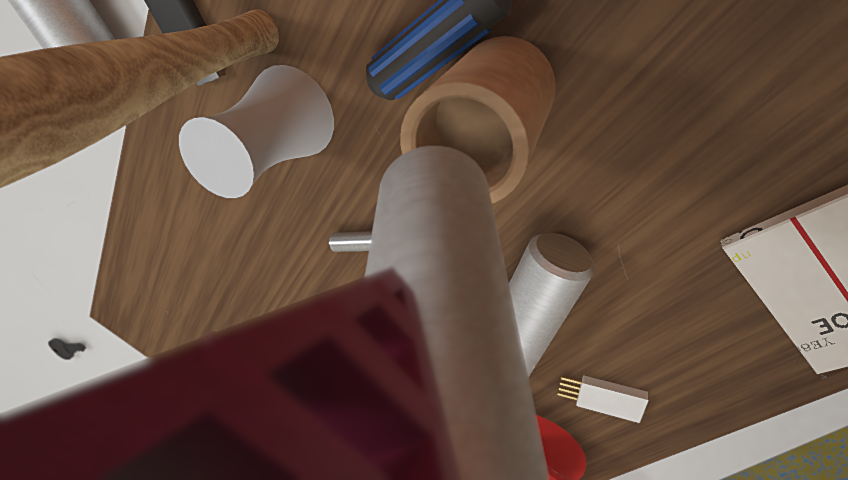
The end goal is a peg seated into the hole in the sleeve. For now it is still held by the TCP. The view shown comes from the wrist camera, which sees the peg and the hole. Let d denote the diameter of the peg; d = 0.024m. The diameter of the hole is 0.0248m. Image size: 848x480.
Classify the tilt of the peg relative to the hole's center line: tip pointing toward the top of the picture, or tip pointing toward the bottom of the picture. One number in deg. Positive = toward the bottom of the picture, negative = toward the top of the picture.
-0.5

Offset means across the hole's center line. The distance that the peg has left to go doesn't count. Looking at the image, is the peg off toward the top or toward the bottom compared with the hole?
It's off toward the bottom of the image.

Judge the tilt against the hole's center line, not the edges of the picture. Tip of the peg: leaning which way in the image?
Left

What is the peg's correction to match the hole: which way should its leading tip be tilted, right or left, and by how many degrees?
Right, 19.1 degrees

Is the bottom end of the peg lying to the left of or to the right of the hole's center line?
Left

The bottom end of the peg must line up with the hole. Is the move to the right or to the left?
Right
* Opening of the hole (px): [461, 149]
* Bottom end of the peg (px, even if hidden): [433, 192]
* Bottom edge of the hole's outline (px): [459, 193]
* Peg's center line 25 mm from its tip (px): [435, 260]
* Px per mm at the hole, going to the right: 4.0
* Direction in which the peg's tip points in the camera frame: [0.01, -0.57, 0.82]

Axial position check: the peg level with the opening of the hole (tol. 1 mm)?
No
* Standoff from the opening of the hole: 16.6 mm
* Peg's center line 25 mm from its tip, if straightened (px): [390, 254]
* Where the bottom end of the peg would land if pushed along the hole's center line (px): [455, 161]
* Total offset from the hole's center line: 3.9 mm
